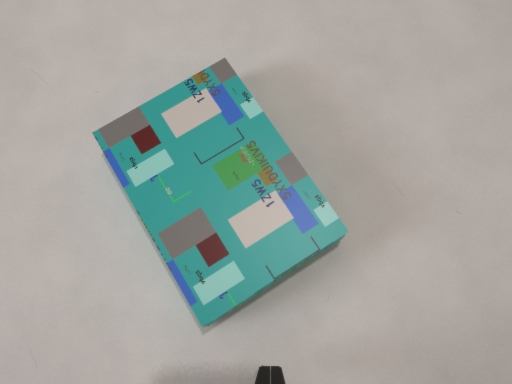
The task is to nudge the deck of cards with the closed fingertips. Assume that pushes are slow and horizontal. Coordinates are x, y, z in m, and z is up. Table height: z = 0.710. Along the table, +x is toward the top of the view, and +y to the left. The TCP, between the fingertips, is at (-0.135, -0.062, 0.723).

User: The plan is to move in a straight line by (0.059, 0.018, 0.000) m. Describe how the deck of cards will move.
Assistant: It slides along with almost no turn.

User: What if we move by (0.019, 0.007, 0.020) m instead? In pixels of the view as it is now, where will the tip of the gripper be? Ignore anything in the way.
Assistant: (250, 318)
